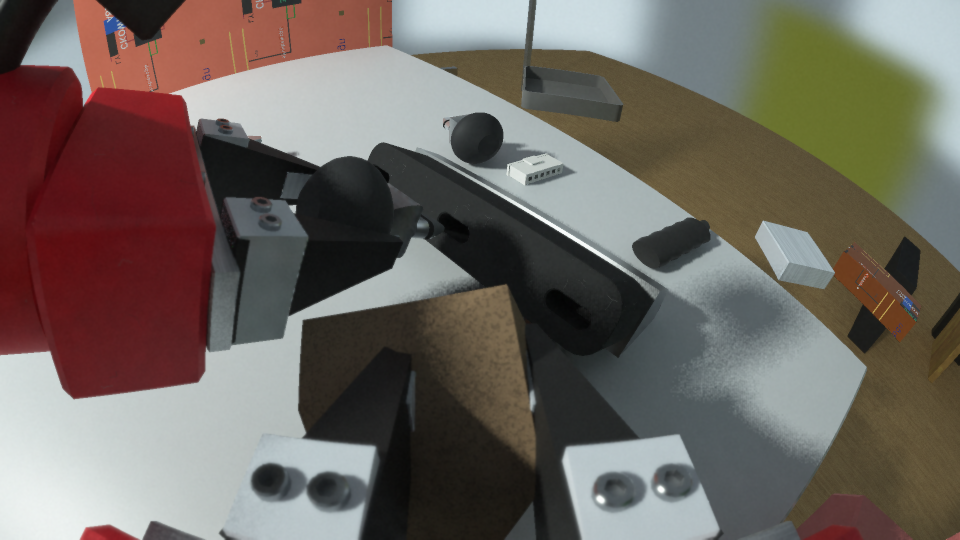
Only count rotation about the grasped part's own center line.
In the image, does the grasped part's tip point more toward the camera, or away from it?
Away

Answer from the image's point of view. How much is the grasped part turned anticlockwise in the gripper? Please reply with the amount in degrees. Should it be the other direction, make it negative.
5
